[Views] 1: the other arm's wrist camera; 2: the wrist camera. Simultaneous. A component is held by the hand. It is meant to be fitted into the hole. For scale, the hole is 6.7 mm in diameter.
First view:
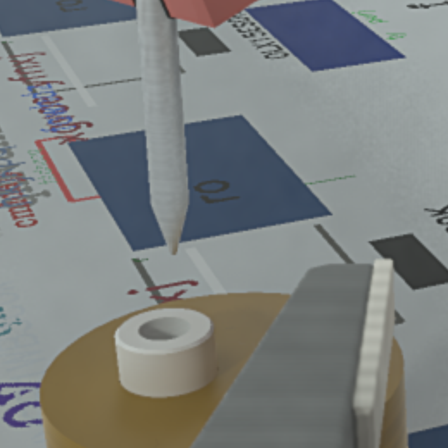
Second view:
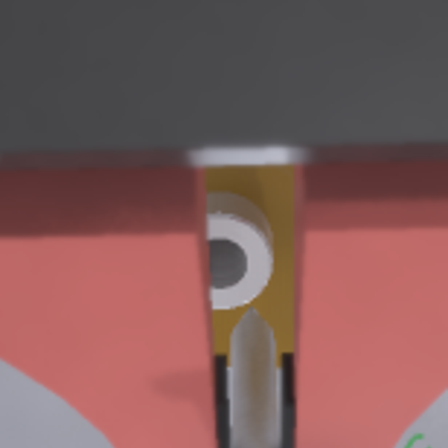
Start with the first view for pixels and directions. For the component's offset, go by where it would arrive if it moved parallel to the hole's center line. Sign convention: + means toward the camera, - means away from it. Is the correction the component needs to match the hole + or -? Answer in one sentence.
The correction is -.
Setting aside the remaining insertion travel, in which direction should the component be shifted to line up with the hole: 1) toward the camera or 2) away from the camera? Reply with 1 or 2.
2
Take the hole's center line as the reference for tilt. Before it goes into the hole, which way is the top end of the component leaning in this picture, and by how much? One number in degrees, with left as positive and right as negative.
-2°
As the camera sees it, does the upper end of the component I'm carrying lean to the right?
Yes
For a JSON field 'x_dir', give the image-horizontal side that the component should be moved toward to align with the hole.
left
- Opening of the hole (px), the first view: (164, 328)
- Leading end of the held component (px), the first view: (173, 254)
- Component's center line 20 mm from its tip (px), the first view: (162, 101)
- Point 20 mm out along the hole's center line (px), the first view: (148, 185)
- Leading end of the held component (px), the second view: (251, 309)
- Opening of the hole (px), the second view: (219, 263)
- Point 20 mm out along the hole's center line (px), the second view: (218, 346)
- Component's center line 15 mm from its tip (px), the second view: (253, 373)
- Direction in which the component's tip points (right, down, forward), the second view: [-0.02, -0.57, 0.82]
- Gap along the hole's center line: 0.0116 m
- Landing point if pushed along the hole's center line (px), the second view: (250, 263)
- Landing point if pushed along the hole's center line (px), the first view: (182, 337)
